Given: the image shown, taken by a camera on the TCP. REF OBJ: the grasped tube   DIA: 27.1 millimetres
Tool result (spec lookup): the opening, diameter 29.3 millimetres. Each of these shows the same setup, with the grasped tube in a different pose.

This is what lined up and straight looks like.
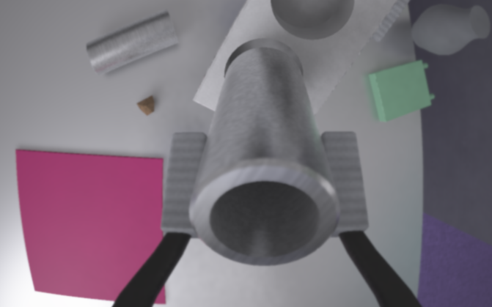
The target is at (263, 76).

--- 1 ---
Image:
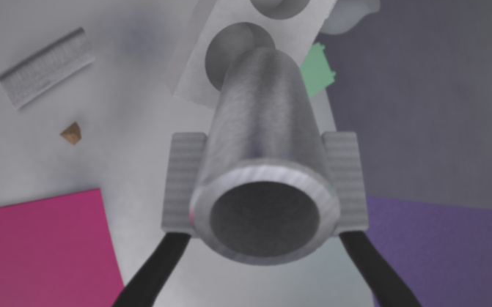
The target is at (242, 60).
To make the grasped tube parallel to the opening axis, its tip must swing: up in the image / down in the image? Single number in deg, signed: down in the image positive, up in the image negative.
+2.1

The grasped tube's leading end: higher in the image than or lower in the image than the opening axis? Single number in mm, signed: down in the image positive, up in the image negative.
+5.4
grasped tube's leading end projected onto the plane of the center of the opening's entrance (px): (246, 73)

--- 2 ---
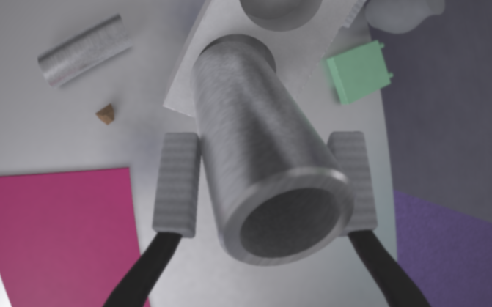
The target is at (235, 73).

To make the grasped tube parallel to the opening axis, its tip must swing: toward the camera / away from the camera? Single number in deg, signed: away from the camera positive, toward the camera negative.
+3.6

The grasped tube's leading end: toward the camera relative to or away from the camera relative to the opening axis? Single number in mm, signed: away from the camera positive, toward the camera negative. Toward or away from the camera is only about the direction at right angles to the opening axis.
-0.5
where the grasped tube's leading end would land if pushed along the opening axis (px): (228, 74)

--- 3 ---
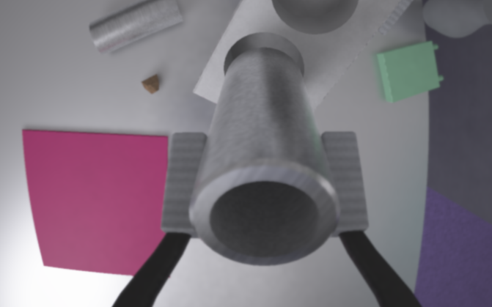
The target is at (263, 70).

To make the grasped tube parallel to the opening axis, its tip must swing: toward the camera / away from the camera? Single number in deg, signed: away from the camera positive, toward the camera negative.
-6.3

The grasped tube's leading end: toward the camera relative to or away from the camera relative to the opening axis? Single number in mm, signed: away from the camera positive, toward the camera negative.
+2.1
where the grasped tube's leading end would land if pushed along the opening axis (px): (264, 75)

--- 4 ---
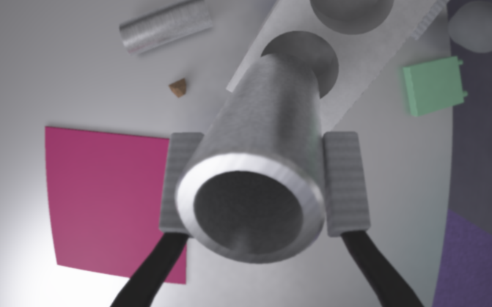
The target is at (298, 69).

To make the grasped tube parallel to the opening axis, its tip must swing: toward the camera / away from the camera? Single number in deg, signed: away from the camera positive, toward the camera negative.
-6.2

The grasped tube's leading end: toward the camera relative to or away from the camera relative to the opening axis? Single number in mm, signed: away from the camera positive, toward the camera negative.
+5.2
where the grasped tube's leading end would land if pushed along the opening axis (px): (281, 80)

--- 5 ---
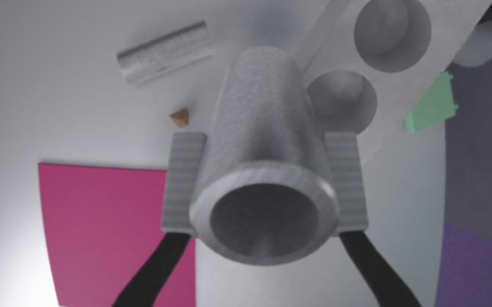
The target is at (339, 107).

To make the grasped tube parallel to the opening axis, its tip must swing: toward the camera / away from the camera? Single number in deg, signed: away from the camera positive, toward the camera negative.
0.0

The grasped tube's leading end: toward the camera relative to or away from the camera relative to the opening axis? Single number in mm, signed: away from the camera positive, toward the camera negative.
-16.5
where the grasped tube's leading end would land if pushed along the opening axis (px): (263, 83)

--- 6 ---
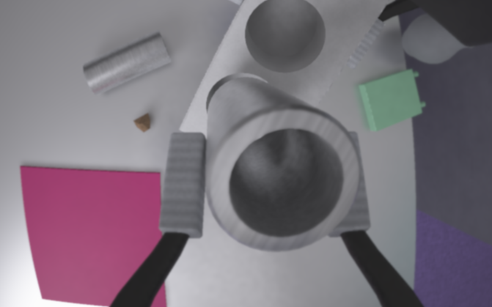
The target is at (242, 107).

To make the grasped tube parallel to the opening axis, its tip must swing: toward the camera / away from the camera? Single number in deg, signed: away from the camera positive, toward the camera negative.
-17.6

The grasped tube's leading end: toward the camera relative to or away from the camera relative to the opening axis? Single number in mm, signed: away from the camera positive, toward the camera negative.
-3.8
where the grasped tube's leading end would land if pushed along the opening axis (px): (247, 99)

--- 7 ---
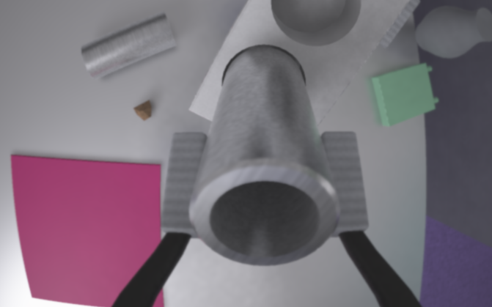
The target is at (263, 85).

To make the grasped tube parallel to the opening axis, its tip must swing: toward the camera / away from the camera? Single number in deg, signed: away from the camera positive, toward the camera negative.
0.0

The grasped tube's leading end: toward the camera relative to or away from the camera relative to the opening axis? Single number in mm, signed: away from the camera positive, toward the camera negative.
-0.1
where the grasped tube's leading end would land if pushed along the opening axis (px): (263, 84)
